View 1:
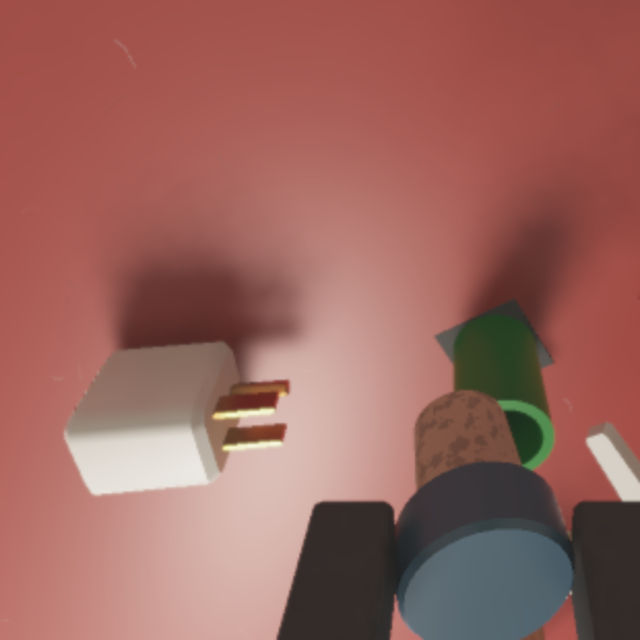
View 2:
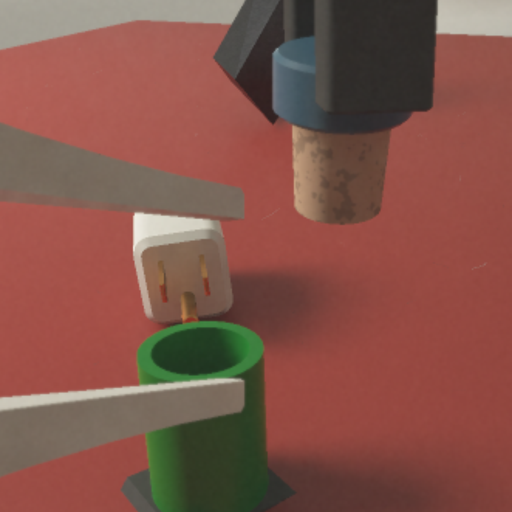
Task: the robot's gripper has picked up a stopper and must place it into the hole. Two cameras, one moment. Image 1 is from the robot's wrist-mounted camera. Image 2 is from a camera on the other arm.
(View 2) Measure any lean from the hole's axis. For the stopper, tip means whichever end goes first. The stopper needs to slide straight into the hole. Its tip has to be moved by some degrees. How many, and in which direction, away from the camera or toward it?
7 degrees, toward the camera.
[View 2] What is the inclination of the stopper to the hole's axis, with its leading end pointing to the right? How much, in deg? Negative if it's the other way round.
-1
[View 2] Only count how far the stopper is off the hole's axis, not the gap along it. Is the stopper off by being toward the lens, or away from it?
Away from the lens, 15.1 mm.
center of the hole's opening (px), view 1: (504, 440)
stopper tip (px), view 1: (460, 427)
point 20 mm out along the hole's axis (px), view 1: (512, 509)
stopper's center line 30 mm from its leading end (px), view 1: (486, 574)
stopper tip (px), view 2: (337, 205)
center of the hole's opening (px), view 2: (200, 349)
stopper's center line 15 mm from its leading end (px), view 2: (341, 139)
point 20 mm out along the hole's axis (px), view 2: (194, 262)
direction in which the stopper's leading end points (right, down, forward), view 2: [-0.03, 0.85, 0.53]
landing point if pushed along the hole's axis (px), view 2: (336, 314)
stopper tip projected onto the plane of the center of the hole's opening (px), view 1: (458, 343)
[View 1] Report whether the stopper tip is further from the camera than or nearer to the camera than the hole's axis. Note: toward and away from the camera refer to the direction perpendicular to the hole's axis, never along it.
nearer
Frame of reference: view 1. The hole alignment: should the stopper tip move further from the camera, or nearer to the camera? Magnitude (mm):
further, 32.4 mm
